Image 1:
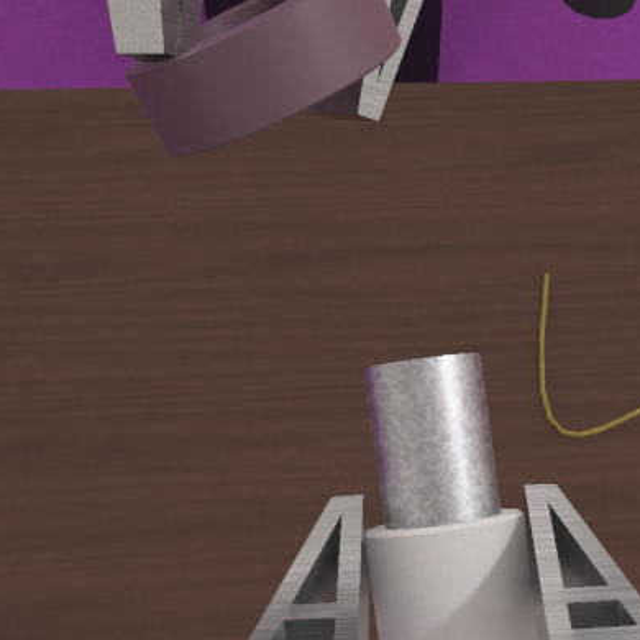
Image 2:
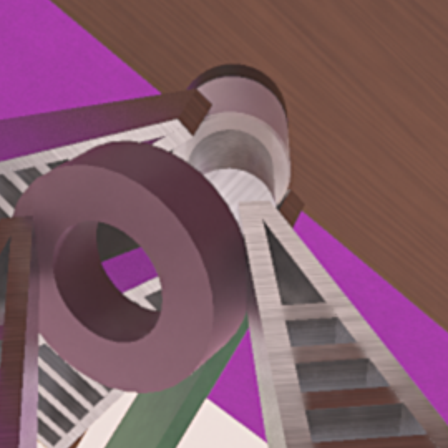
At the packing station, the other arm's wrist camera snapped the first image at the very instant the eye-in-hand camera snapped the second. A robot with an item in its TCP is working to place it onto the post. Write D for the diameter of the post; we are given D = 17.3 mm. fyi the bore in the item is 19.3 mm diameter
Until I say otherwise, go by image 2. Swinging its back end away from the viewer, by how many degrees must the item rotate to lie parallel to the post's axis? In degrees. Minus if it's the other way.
-7
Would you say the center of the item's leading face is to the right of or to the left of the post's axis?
Left
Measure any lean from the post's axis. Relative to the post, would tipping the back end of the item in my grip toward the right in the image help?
Yes
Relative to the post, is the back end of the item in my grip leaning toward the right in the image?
No
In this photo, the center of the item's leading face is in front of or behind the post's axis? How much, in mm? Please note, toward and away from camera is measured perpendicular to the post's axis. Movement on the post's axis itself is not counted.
In front, 6.8 mm
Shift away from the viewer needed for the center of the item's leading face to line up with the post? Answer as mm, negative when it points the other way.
6.8
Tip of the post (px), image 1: (421, 361)
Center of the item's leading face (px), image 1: (283, 96)
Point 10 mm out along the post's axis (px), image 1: (411, 291)
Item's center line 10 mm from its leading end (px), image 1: (249, 23)
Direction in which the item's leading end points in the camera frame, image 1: [0.37, 0.76, 0.52]
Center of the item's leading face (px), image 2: (148, 253)
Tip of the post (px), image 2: (228, 214)
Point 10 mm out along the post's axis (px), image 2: (227, 234)
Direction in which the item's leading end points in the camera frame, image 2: [0.52, -0.41, 0.75]
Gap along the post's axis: 38.1 mm
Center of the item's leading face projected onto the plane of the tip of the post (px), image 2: (164, 170)
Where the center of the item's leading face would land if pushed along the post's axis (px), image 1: (325, 373)
